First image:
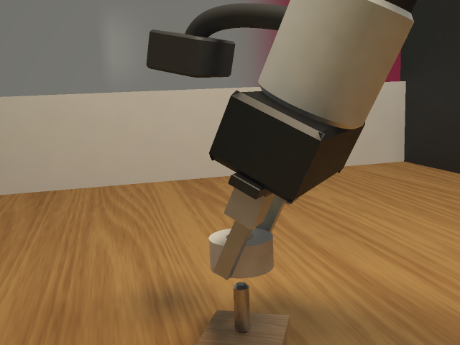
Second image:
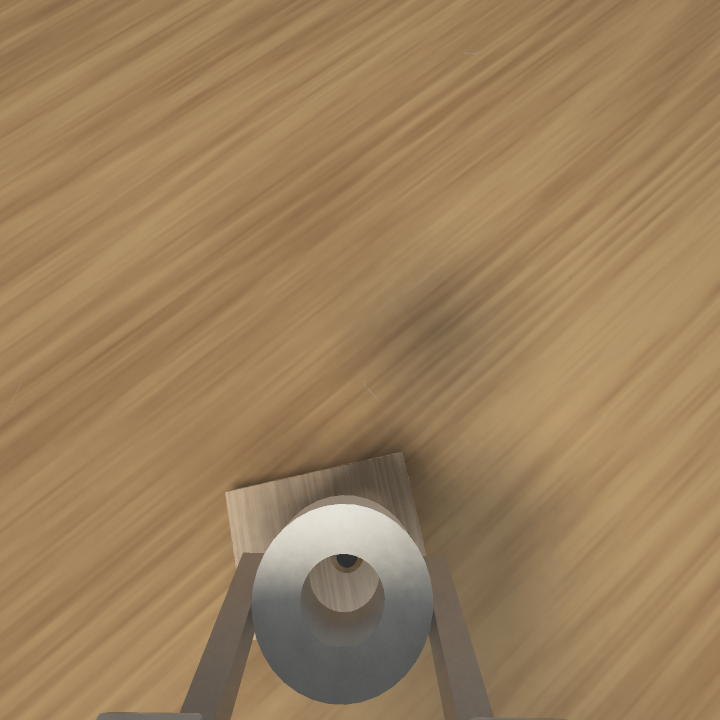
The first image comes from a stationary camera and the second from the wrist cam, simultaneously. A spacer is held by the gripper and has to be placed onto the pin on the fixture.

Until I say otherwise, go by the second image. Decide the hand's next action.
It's lined up and straight, so push it straight on.
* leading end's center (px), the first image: (241, 266)
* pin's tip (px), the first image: (241, 283)
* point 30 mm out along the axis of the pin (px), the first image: (239, 239)
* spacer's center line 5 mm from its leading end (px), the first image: (241, 259)
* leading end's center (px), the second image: (344, 573)
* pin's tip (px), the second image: (346, 556)
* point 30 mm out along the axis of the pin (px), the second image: (345, 589)
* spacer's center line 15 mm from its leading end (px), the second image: (343, 591)
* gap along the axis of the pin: 12.3 mm
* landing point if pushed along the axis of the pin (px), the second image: (345, 561)
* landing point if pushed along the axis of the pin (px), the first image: (242, 284)
